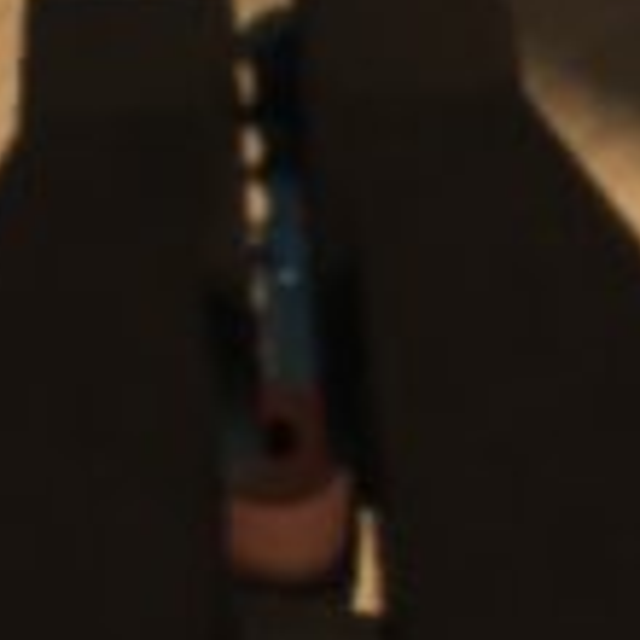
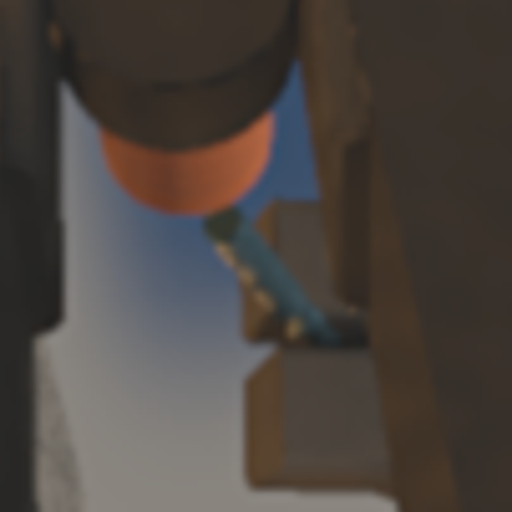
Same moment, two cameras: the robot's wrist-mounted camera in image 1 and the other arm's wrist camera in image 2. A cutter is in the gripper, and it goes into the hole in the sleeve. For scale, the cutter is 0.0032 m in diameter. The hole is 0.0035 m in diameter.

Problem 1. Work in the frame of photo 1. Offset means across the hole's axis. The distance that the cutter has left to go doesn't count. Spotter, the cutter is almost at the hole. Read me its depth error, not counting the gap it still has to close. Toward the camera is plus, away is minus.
+2.2 mm
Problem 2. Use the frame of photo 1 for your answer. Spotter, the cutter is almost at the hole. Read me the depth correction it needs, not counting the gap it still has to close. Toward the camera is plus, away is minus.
-2.2 mm
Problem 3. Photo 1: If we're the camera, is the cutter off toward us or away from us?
toward us
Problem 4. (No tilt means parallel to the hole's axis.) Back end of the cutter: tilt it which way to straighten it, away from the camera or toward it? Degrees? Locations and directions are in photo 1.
Away from the camera, 12°
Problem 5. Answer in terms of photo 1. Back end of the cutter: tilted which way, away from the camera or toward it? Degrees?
Toward the camera, 12°
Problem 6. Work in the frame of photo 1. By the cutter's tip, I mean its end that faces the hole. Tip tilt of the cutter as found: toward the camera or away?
As found, the tip is tilted 12° away from the camera.
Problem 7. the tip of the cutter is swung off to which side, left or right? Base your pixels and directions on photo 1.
right
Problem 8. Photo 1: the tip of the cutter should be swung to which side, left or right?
left
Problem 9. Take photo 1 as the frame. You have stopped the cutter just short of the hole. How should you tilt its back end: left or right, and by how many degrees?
Right, 2°
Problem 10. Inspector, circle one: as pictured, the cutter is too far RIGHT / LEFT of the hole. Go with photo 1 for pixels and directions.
Right
